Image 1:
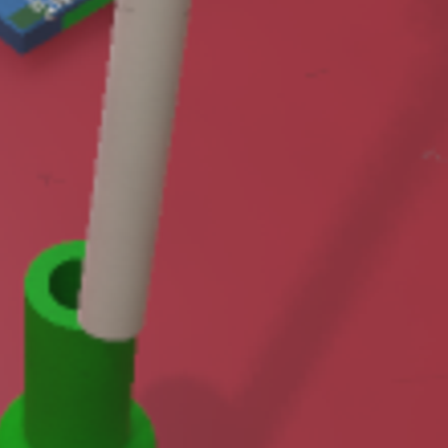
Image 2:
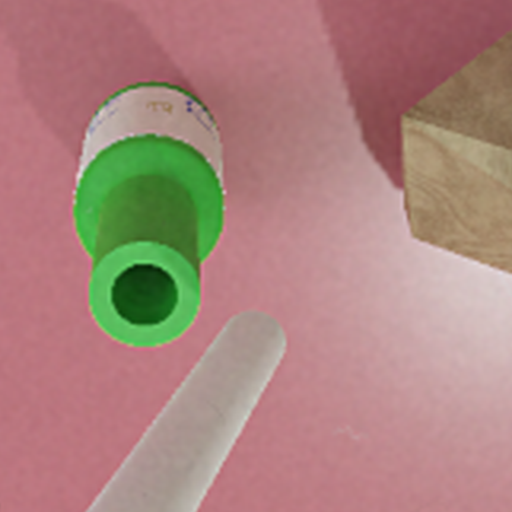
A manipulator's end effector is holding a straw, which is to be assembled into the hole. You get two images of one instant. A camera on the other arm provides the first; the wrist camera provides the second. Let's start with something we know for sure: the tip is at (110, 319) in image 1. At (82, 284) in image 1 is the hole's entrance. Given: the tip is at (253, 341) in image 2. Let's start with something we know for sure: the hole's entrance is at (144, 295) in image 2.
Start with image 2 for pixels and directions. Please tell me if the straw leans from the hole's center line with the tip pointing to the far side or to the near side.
Far side
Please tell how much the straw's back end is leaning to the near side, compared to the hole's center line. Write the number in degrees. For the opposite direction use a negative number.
+9
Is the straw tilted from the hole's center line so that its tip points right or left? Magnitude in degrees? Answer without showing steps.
Right, 10 degrees
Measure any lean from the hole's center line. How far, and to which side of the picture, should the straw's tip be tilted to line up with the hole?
10° to the left
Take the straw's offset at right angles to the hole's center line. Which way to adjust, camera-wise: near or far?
Near.
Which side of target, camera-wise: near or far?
Far.
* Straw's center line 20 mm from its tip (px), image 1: (128, 186)
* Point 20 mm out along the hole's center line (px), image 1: (87, 181)
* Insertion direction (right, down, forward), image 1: [-0.12, 0.58, 0.81]
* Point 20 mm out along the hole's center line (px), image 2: (141, 352)
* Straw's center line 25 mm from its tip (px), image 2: (222, 390)
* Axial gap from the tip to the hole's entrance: 10.3 mm
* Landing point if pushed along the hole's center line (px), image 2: (250, 312)
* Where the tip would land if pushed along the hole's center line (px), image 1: (107, 370)
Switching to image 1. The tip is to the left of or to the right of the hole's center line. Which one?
Right
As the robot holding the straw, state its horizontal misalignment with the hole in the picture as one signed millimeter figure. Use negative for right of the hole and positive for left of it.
-3.8 mm
